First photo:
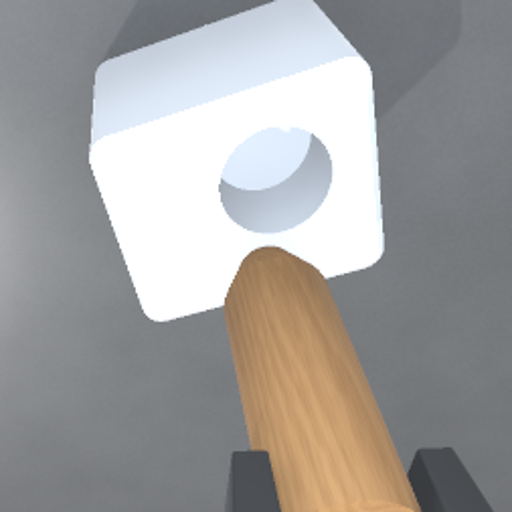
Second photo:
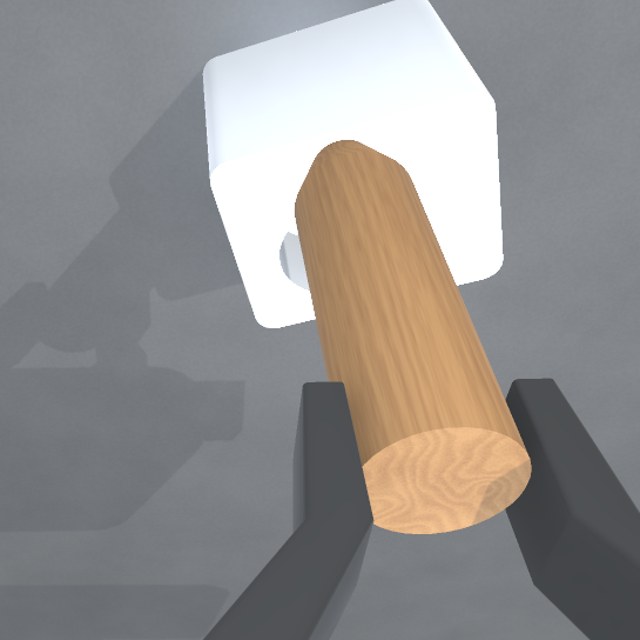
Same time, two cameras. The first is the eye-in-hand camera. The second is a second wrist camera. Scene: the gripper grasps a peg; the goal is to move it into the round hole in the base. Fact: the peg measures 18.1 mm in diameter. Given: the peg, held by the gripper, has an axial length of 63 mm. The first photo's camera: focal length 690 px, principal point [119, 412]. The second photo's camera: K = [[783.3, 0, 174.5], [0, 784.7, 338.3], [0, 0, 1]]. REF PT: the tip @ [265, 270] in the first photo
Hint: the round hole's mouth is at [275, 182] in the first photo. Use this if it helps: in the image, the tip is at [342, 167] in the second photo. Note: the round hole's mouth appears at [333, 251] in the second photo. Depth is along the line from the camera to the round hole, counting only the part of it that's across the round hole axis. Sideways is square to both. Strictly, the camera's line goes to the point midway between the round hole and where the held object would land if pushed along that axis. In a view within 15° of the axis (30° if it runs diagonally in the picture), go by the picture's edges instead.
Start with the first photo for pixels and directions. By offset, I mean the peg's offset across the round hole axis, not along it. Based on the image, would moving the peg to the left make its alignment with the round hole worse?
Yes
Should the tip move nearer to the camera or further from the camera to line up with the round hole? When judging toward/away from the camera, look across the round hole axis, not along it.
Nearer
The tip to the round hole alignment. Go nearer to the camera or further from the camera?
Nearer
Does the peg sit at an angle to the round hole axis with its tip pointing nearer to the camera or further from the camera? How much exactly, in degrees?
0.0 deg
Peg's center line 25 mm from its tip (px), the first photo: [290, 353]
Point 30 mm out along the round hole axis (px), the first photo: [312, 277]
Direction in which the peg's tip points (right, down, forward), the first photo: [0.00, -0.68, 0.73]
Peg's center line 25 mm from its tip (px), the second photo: [371, 261]
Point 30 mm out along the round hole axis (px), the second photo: [363, 372]
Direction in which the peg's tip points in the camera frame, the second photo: [0.00, -0.68, 0.73]
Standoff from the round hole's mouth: 0 mm
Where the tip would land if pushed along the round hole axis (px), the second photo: [342, 167]
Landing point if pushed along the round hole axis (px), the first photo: [265, 269]
